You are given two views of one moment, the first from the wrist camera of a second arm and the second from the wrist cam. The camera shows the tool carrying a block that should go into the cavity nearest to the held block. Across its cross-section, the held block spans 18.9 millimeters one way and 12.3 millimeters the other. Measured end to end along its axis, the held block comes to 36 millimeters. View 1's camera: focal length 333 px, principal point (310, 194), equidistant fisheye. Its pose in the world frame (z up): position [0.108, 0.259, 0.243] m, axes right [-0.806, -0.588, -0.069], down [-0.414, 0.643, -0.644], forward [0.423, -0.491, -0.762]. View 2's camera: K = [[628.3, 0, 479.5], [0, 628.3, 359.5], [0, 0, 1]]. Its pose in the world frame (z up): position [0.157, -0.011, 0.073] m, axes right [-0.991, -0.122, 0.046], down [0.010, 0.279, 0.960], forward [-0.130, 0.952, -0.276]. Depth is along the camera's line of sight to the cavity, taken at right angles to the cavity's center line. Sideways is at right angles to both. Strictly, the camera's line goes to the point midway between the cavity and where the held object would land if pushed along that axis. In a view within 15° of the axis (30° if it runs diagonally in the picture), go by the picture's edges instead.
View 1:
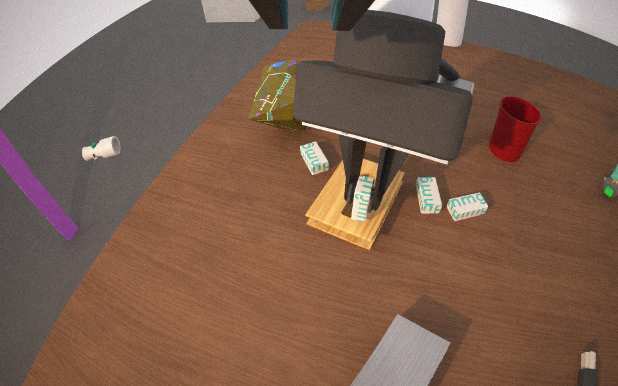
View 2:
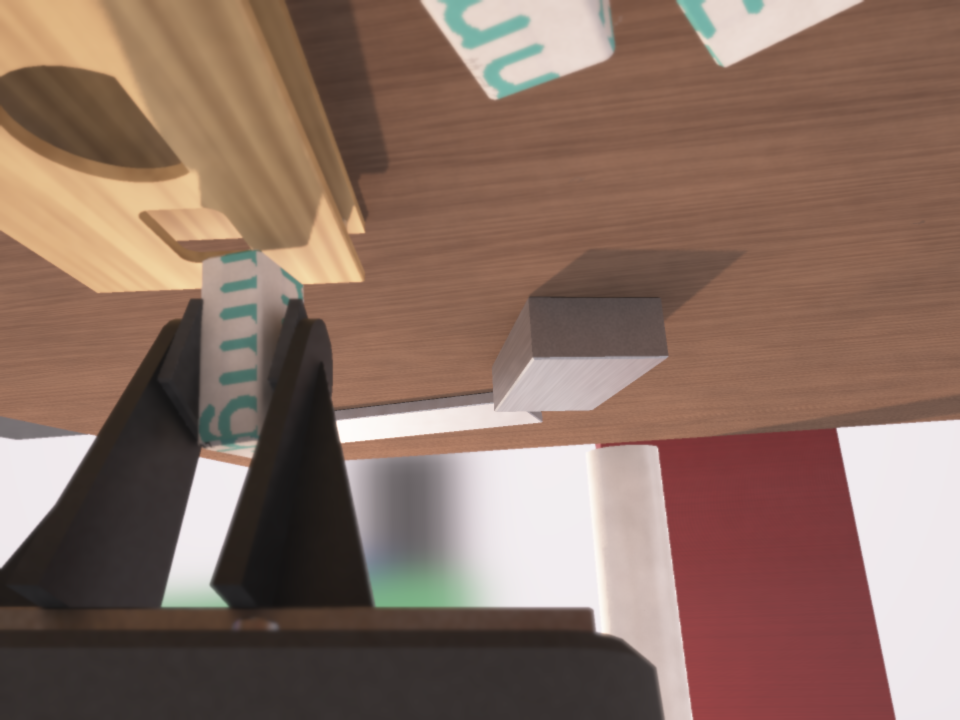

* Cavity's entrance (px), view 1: (353, 207)
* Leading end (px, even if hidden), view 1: (360, 212)
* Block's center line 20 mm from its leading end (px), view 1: (362, 197)
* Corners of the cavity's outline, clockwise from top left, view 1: (350, 196), (366, 201), (356, 220), (339, 213)
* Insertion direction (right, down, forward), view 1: [0.07, 0.64, 0.76]
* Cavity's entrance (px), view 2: (201, 238)
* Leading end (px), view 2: (255, 271)
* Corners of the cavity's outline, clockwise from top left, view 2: (130, 210), (218, 207), (260, 260), (186, 263)
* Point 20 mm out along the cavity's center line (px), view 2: (193, 337)
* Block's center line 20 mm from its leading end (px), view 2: (256, 368)
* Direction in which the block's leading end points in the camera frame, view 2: [-0.10, -0.96, 0.27]
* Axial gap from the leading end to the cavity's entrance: 4.9 mm
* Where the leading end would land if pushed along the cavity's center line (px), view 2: (257, 248)
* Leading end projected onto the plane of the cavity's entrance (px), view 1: (360, 215)
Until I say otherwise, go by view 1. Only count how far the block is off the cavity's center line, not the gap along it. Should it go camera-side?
No.
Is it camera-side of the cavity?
Yes.
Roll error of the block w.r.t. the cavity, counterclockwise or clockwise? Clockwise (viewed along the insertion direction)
Counterclockwise
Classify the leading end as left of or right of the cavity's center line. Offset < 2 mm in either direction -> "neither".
Right
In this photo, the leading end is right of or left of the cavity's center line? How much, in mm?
6.2 mm right
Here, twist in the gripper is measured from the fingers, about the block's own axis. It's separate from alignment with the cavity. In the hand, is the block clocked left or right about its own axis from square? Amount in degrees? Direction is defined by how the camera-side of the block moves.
11° right
